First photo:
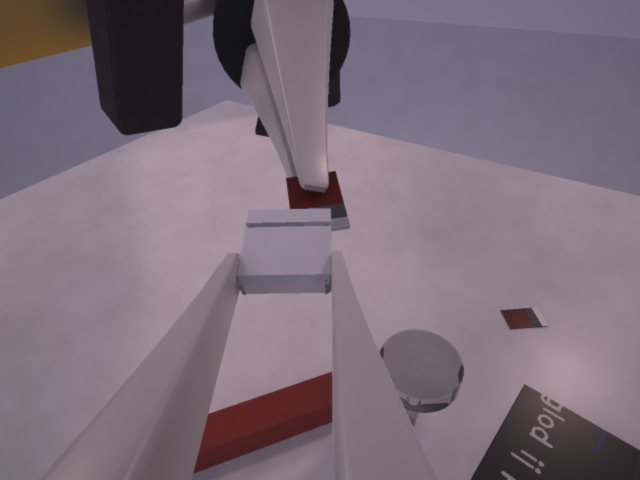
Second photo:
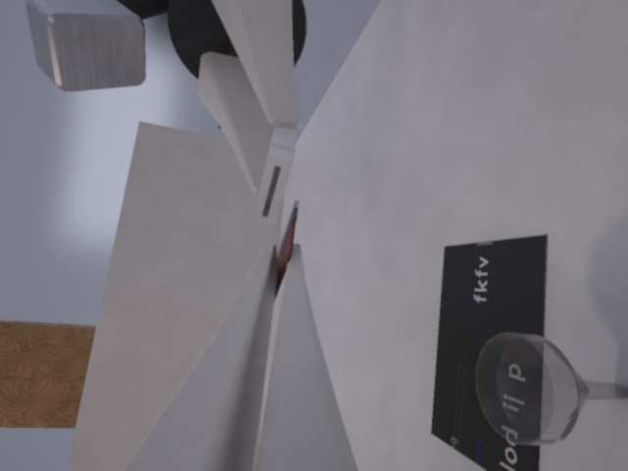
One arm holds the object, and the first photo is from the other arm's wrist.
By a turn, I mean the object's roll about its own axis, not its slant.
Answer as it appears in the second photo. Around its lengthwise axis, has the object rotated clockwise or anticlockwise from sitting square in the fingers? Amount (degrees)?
22° clockwise

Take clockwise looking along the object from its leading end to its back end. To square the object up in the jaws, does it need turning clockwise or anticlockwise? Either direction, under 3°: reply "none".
Clockwise

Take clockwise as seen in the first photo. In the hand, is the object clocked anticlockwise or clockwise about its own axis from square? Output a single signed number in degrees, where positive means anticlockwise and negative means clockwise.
22
